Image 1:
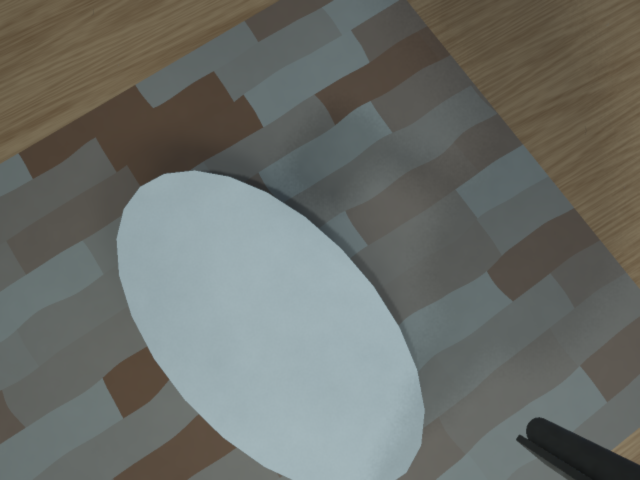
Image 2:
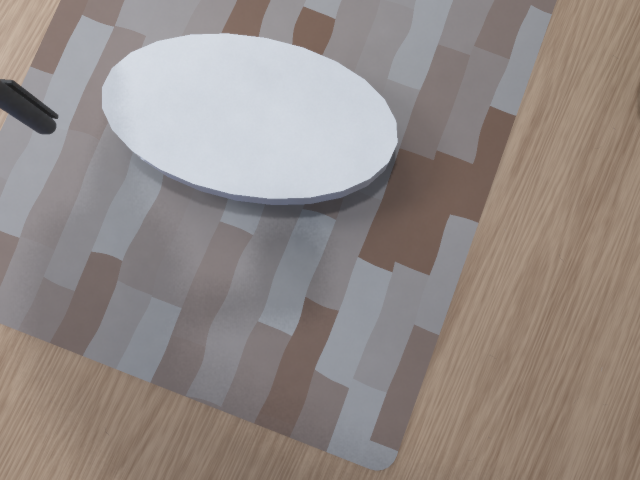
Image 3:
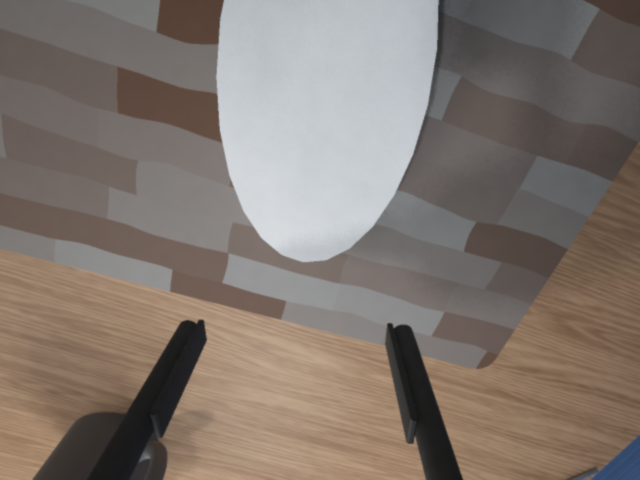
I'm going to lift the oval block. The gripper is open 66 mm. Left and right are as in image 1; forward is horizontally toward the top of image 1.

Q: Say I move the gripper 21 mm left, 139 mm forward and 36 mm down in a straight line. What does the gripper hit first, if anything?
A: Nothing
